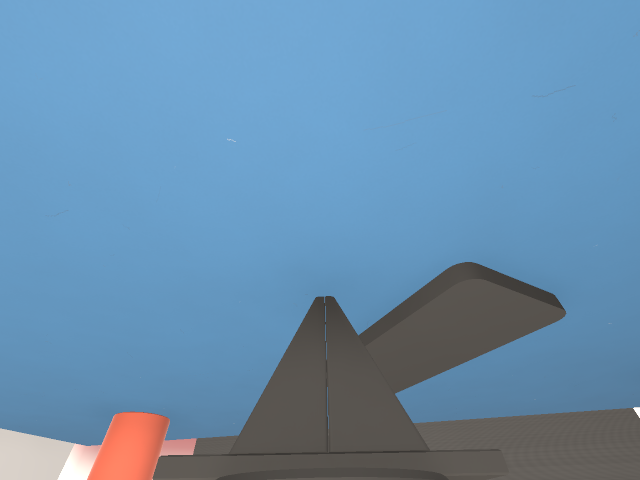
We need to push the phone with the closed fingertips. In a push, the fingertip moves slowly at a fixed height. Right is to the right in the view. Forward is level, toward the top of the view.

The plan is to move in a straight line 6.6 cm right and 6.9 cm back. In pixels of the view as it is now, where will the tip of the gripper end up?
(425, 356)

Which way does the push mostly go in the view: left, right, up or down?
right

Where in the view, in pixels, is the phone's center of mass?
(413, 349)

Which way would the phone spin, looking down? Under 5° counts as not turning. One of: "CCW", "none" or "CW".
none

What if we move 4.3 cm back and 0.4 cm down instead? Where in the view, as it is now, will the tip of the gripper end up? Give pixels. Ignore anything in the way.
(323, 333)

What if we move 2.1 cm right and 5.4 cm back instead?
(358, 347)
